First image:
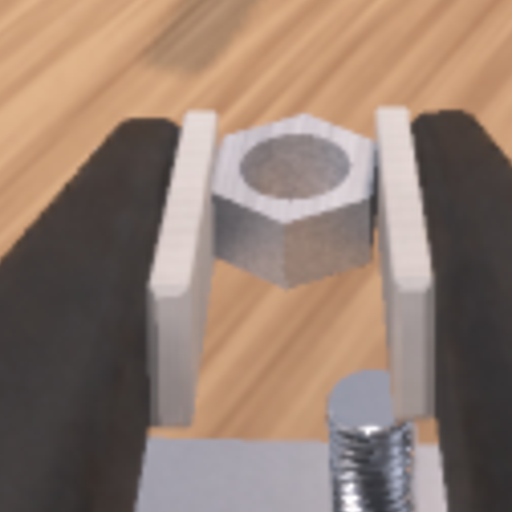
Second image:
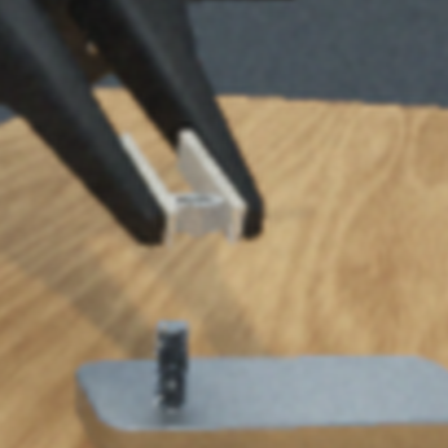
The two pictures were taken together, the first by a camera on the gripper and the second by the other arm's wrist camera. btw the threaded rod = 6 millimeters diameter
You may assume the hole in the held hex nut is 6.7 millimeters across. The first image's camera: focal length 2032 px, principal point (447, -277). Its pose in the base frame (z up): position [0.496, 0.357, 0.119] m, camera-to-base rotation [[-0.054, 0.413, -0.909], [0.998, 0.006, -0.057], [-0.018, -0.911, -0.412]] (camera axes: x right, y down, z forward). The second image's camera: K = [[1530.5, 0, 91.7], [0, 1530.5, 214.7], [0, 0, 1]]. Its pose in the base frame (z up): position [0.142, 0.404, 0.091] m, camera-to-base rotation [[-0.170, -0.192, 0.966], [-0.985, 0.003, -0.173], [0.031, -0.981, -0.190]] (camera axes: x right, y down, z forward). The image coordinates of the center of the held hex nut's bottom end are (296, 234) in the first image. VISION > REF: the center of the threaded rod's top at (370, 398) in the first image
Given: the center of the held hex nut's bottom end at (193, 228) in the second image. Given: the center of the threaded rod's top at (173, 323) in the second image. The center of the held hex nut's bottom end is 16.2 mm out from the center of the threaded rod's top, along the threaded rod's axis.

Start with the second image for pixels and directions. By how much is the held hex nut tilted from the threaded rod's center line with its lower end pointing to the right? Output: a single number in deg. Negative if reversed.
+1.5
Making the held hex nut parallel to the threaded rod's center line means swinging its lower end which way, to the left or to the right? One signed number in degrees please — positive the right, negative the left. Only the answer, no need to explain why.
-1.5
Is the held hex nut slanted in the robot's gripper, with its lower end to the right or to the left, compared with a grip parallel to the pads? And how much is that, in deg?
Hard to tell from this view: somewhere between 9.0 degrees left and 28.0 degrees right. A closer look or another angle would help.
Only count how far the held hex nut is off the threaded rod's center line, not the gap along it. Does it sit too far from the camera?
Yes.
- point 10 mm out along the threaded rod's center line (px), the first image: (365, 278)
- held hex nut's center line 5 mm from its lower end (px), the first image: (295, 167)
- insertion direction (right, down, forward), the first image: [0.02, 0.91, 0.41]
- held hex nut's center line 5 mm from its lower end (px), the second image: (194, 200)
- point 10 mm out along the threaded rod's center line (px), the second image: (176, 267)
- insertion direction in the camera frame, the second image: [-0.03, 0.98, 0.19]
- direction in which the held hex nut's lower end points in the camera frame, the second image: [0.00, 0.98, 0.21]
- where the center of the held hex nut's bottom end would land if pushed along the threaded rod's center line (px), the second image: (189, 318)
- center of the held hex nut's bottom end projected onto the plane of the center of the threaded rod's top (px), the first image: (308, 435)
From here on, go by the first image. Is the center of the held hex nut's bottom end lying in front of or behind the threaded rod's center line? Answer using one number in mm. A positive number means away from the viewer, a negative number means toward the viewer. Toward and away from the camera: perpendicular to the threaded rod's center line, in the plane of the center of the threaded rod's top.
-2.9
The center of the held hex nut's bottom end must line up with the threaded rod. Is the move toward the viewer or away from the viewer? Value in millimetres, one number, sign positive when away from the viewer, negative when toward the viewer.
+2.9
